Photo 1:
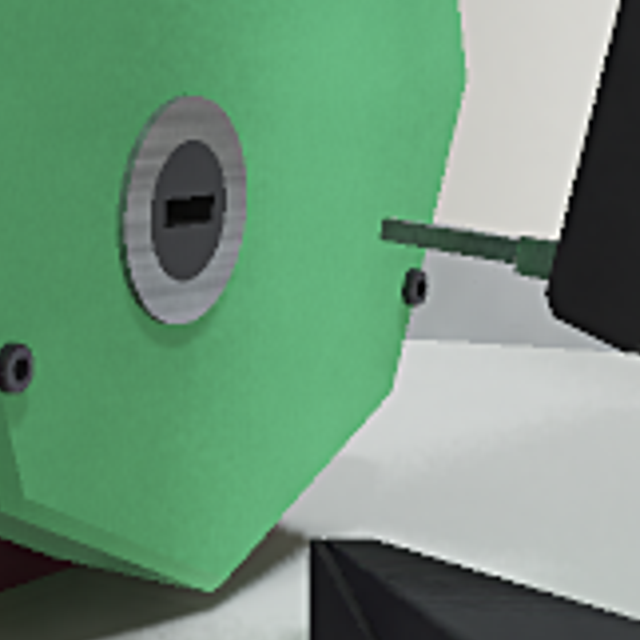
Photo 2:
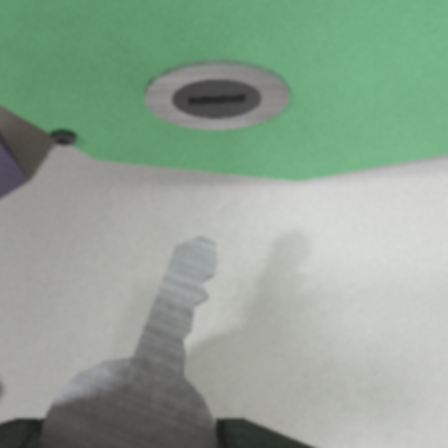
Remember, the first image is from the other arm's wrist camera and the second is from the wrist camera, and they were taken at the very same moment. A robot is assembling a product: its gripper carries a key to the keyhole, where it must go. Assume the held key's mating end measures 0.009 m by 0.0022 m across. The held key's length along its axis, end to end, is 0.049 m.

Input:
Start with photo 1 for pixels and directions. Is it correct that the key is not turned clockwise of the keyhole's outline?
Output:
No
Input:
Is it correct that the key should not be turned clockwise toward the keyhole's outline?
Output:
Yes
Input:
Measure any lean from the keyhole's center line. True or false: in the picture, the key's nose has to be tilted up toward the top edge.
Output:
False
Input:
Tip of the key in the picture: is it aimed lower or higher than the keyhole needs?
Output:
higher
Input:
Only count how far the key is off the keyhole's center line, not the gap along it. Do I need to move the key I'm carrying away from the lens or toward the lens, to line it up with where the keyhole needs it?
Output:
I need to move it away from the lens.
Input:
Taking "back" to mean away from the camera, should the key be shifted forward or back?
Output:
back
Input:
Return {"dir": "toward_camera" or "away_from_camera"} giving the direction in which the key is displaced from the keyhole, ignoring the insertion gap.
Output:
{"dir": "toward_camera"}
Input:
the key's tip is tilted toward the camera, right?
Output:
no
